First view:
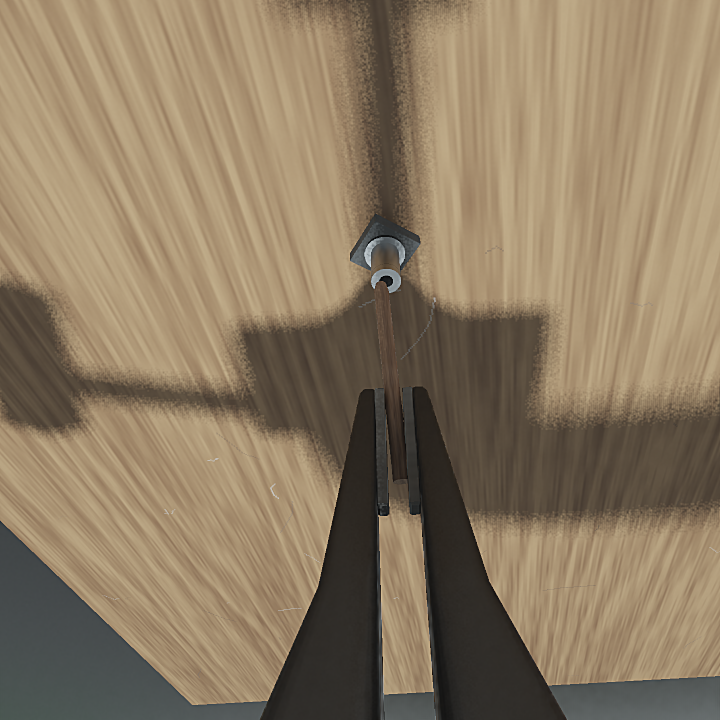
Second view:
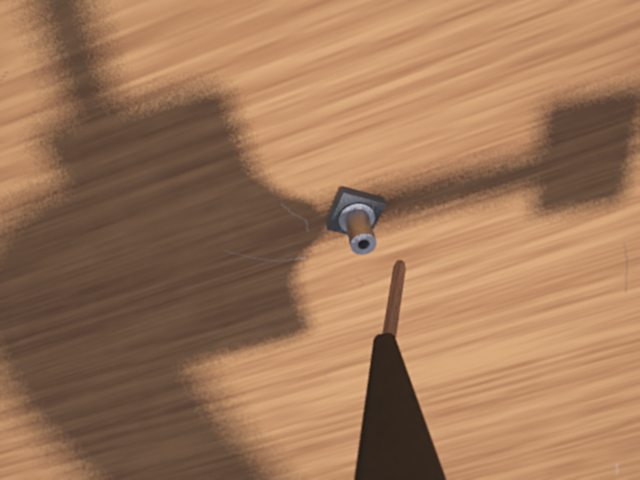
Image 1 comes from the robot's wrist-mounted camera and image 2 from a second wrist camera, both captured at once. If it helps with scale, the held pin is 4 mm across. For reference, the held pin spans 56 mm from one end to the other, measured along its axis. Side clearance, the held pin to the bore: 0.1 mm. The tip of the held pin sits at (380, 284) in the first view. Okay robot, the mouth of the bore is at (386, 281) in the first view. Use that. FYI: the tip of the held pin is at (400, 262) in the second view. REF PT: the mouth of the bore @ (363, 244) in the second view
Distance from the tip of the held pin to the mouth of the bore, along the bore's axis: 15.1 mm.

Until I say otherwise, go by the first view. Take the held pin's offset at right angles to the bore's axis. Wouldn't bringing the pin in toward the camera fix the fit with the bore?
No
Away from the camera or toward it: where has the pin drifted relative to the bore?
Toward it
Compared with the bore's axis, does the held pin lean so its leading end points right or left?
left
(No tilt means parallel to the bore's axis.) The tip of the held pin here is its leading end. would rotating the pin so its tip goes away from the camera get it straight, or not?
yes
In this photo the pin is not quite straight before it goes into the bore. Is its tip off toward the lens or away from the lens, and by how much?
Toward the lens, 19°
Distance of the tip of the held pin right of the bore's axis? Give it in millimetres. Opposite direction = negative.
-1.6
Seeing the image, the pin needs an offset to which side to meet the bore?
The right
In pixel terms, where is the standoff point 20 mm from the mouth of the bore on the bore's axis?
(388, 322)
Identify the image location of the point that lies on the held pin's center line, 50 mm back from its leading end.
(399, 457)
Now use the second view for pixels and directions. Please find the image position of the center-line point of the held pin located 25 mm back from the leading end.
(390, 326)
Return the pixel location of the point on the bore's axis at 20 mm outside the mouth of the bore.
(373, 283)
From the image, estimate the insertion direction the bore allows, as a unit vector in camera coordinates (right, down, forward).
[-0.10, -0.60, 0.79]
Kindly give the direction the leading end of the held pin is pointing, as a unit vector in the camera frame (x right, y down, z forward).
[0.21, -0.68, 0.70]
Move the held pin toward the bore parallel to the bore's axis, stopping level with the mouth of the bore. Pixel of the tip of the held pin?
(390, 234)
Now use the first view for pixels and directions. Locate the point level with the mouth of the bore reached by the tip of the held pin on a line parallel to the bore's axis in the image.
(379, 254)
